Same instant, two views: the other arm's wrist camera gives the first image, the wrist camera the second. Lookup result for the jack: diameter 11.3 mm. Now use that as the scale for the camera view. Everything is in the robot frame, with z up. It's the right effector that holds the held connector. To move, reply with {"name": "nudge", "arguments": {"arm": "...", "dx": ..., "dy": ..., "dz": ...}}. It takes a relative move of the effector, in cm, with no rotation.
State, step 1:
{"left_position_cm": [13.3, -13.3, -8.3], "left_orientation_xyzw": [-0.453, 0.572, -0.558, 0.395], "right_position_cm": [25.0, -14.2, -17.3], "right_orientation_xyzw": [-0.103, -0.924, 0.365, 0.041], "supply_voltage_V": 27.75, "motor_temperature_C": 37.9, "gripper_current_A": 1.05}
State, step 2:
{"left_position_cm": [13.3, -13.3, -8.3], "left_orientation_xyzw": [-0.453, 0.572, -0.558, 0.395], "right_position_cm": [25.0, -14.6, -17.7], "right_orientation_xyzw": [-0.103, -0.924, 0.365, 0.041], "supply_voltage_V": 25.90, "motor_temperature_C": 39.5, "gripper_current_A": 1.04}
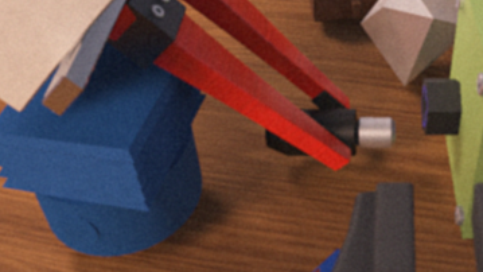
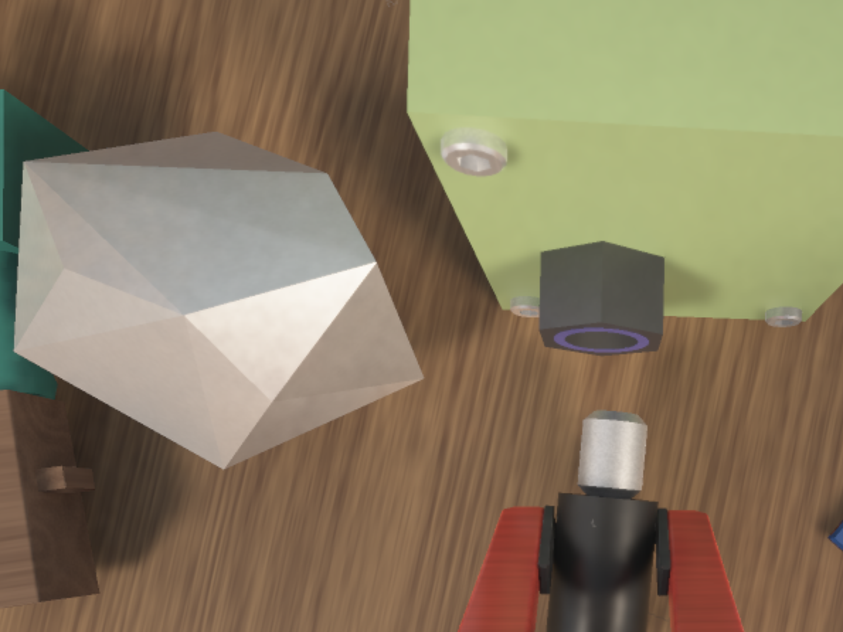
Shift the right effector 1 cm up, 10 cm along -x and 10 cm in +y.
{"name": "nudge", "arguments": {"arm": "right", "dx": -10.0, "dy": 10.0, "dz": 1.0}}
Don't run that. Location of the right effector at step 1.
[25.0, -14.2, -17.3]
